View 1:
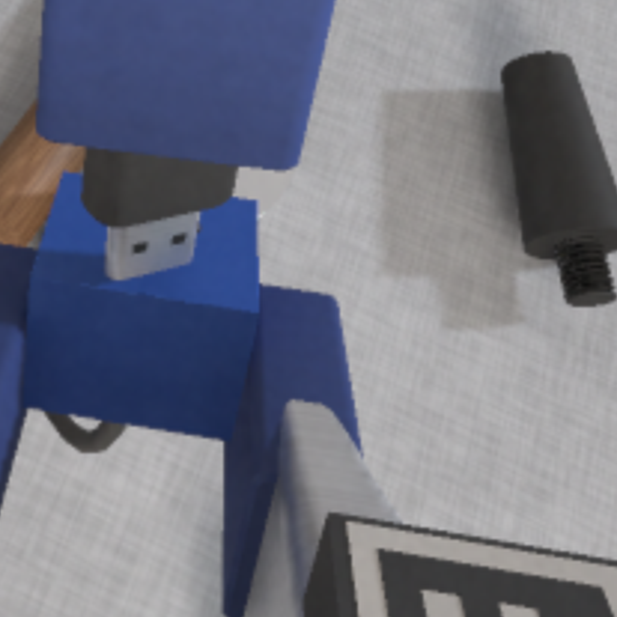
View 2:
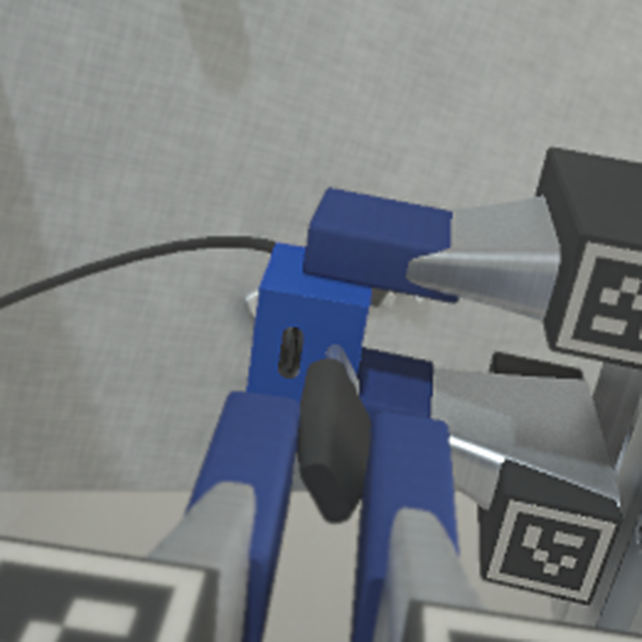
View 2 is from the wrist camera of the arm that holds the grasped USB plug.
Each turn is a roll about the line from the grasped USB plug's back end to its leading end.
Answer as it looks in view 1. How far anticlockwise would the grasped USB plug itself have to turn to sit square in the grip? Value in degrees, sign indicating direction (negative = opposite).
-30
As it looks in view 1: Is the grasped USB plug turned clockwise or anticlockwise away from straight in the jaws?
Anticlockwise
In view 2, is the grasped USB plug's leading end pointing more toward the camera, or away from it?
Away
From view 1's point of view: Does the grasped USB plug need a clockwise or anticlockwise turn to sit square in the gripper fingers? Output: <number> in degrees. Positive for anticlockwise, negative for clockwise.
-30
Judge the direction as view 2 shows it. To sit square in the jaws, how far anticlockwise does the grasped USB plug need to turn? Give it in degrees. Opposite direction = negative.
-30
